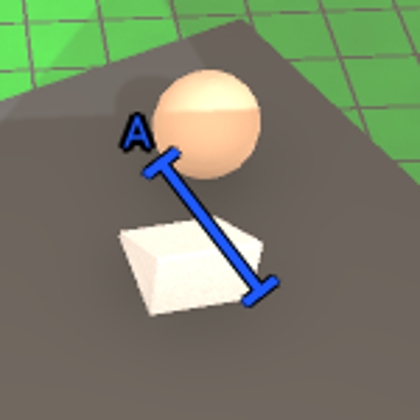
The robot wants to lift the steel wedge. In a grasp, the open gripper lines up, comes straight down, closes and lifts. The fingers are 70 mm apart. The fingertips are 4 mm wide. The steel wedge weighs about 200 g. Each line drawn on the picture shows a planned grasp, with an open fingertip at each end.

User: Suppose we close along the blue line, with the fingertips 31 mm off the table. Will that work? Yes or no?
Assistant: No
